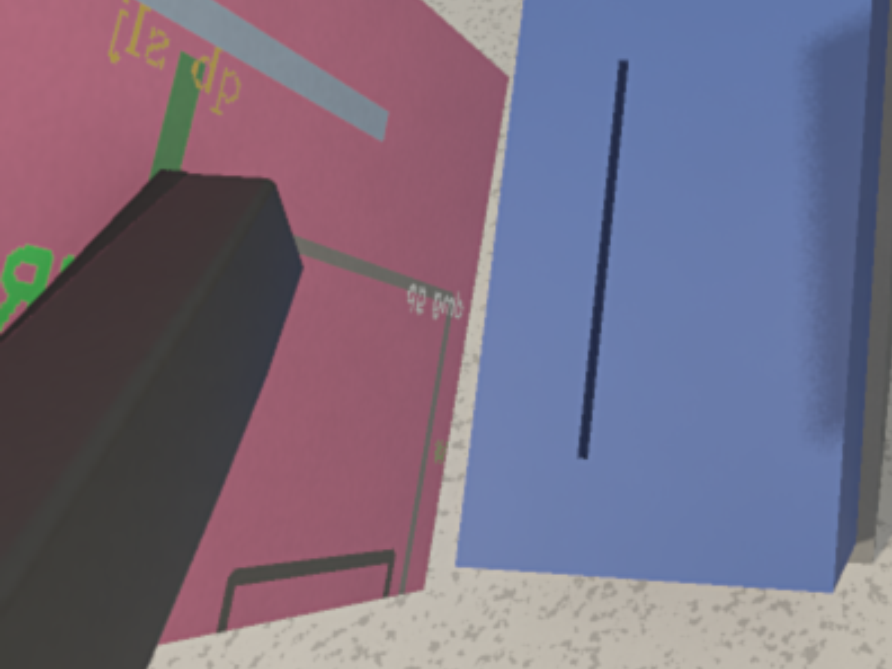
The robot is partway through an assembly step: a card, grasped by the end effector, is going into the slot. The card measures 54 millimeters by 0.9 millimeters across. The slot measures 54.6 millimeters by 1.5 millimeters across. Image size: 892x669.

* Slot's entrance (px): [603, 253]
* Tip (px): [466, 317]
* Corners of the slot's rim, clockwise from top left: [618, 65], [628, 66], [588, 452], [577, 451]
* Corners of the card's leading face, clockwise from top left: [500, 88], [508, 88], [427, 575], [418, 574]
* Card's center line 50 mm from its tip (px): [169, 222]
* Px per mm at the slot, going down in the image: 7.4
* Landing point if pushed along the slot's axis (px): [571, 322]
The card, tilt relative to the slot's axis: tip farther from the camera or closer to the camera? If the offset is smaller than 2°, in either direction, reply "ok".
ok
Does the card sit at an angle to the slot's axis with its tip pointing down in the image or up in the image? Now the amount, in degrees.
Down, 6°
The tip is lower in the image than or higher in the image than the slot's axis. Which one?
Lower
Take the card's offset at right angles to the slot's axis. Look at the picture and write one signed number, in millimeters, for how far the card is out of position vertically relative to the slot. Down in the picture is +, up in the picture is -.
+9.8 mm
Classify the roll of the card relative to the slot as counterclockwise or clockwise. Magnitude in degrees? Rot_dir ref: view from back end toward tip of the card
0°
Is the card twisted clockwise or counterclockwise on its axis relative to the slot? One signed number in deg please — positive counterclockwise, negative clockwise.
0
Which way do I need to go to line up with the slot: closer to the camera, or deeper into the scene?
Closer to the camera.
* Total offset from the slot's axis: 10.2 mm
